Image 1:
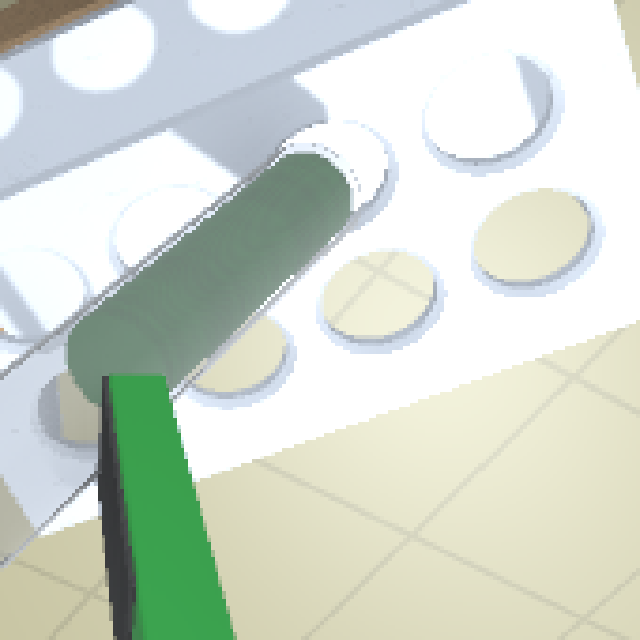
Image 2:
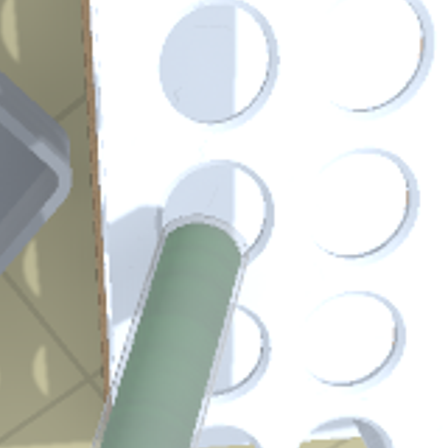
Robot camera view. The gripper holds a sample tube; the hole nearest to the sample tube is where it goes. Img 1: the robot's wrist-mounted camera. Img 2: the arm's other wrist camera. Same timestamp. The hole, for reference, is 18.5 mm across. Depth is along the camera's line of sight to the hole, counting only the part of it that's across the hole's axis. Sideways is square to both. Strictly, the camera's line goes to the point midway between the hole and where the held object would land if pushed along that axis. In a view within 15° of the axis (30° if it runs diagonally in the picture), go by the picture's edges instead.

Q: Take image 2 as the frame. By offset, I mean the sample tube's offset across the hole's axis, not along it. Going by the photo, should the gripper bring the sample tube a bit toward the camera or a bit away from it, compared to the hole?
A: A bit toward the camera, 1.7 mm.

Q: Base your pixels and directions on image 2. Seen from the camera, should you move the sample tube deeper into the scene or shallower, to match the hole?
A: Shallower

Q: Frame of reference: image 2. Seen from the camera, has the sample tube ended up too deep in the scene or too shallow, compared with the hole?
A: Too deep

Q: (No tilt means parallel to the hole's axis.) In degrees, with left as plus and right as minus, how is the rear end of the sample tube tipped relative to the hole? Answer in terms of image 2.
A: +27.5°

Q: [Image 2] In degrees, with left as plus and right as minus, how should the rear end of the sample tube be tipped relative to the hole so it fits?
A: -27.5°

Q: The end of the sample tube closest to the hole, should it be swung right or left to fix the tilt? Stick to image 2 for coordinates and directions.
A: It should be swung left.

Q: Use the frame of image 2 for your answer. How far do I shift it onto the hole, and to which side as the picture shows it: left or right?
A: 3.2 mm to the right

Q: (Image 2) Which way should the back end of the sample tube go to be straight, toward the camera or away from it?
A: Toward the camera, by 22.9°.

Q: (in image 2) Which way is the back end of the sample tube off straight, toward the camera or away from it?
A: Away from the camera, by 22.9°.

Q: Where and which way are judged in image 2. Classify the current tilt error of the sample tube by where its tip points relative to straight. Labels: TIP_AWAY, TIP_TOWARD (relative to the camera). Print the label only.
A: TIP_TOWARD
